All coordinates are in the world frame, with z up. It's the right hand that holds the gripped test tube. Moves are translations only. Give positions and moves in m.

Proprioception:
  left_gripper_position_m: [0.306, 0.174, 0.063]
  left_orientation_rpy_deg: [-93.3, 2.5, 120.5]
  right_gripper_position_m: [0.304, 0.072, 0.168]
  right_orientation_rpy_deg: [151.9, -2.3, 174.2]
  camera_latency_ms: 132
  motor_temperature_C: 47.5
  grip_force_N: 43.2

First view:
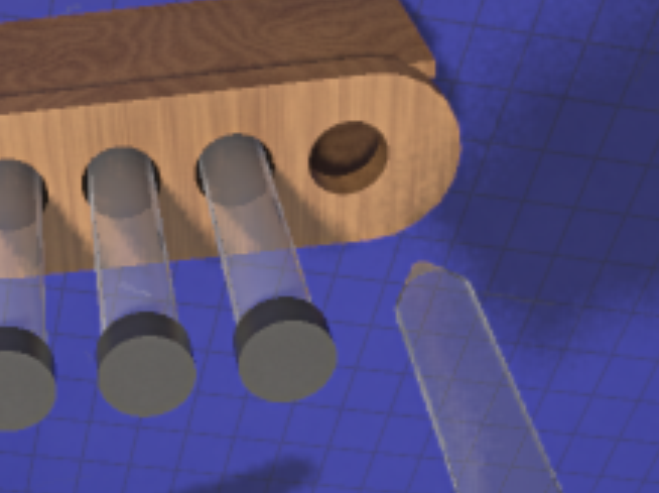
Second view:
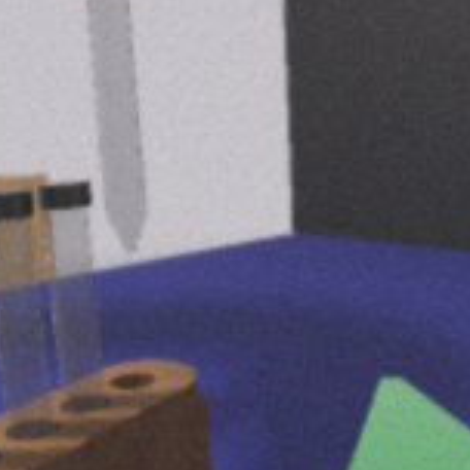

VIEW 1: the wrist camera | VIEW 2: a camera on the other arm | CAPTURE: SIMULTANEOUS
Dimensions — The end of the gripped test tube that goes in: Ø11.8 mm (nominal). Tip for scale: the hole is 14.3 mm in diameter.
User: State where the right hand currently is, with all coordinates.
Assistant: [0.304, 0.072, 0.168]
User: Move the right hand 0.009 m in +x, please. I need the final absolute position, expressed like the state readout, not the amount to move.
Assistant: [0.313, 0.072, 0.168]
